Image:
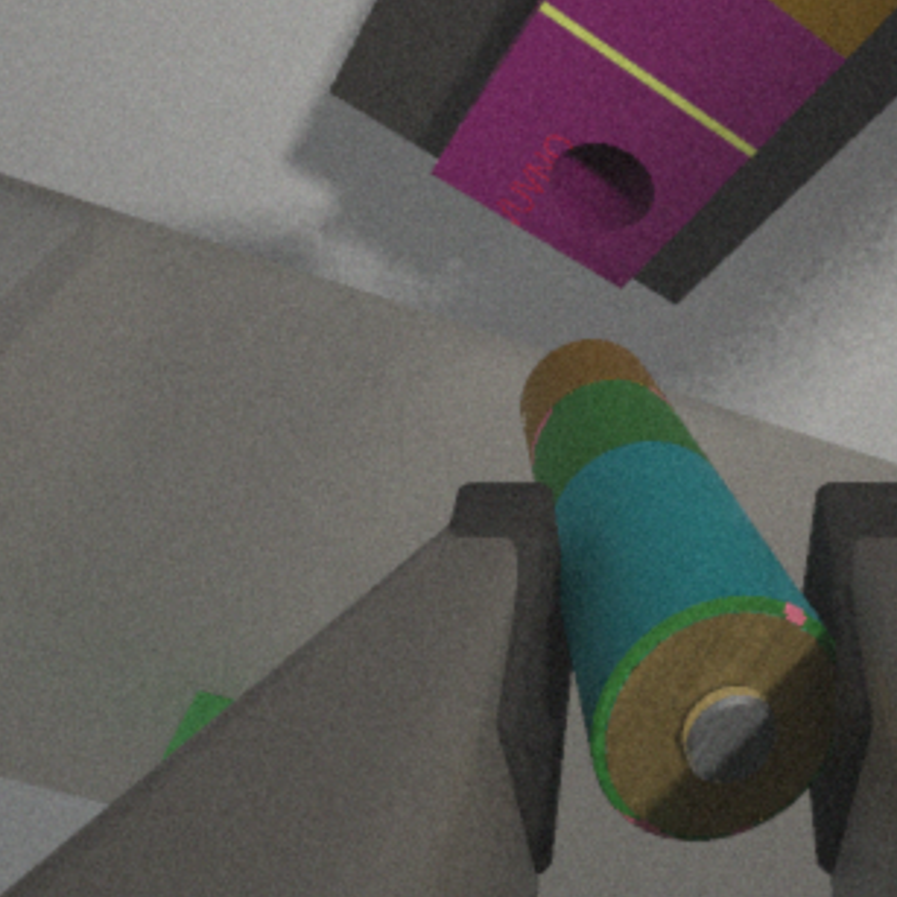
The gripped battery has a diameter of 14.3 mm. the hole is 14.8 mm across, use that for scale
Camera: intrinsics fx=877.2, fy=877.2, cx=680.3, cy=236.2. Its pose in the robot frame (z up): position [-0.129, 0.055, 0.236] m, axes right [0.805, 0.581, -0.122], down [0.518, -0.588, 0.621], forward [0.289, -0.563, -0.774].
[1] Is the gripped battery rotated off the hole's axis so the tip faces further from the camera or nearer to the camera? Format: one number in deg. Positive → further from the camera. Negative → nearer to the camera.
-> 34
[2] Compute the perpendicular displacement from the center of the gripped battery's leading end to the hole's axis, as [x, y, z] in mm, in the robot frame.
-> [-5.6, -1.3, 0.0]
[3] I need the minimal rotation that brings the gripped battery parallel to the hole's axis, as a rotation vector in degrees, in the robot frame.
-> [36, 0, 0]
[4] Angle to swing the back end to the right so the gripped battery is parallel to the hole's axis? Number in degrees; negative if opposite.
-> -12
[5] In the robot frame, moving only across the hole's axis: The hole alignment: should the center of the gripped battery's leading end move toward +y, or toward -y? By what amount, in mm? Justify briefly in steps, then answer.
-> Move to the right ≈ -5.7 mm, along [0.94, 0.34, 0.00]
Move further from the camera ≈ -0.7 mm, along [0.34, -0.94, 0.00]
y: -5.7 × 0.34 + -0.7 × -0.94 = -1.3 mm
Final answer: -y, 1.3 mm
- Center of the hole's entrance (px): (601, 188)
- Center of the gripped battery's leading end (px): (587, 402)
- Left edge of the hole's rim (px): (550, 172)
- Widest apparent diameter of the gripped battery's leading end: 135 px
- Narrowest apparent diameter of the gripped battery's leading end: 124 px
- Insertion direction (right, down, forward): [0.12, -0.62, 0.77]
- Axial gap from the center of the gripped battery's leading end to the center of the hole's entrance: 35.9 mm
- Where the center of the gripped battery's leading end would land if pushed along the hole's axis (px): (640, 204)
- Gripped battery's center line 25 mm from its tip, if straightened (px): (527, 628)
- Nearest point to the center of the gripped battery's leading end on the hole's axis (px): (536, 383)
